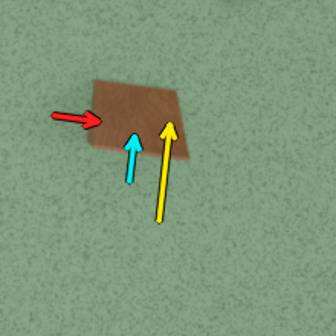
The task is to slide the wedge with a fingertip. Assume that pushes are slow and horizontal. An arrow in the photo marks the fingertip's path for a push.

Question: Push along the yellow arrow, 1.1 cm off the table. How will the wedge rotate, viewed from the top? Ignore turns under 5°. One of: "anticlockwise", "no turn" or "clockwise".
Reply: anticlockwise
